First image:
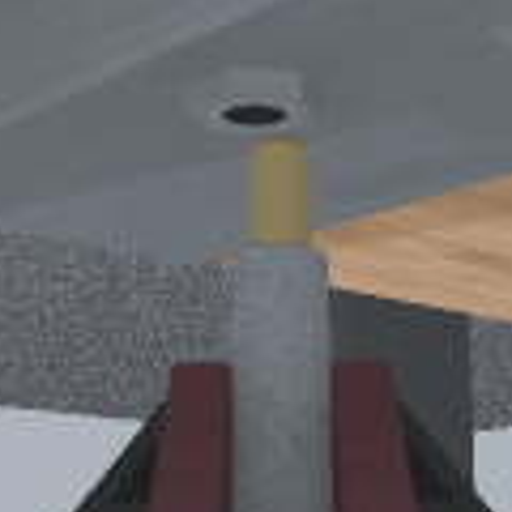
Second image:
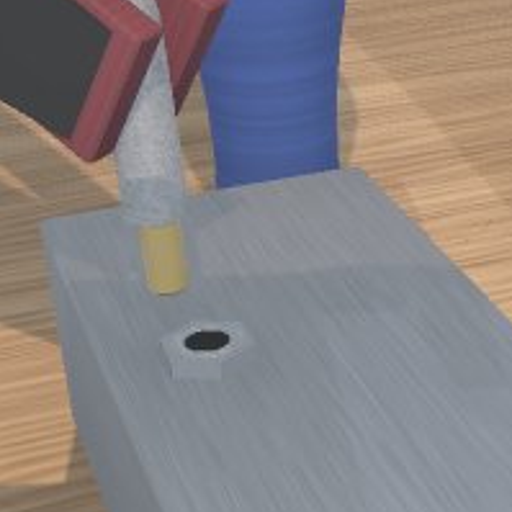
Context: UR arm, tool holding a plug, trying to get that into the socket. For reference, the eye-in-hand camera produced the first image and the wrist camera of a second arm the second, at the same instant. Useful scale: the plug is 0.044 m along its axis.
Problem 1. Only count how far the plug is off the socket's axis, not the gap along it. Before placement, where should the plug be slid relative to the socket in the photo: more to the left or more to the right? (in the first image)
It should be slid more to the left.

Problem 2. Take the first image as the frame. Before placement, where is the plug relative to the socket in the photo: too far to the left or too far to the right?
It's too far to the right.

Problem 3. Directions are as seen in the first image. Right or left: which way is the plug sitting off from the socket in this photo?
right

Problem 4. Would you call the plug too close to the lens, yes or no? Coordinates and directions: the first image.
Yes

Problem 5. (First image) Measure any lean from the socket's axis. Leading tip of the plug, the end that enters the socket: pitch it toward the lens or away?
Toward the lens

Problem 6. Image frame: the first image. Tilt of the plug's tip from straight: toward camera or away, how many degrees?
Away, 3°

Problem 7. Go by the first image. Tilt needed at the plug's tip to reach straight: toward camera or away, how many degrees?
Toward, 3°
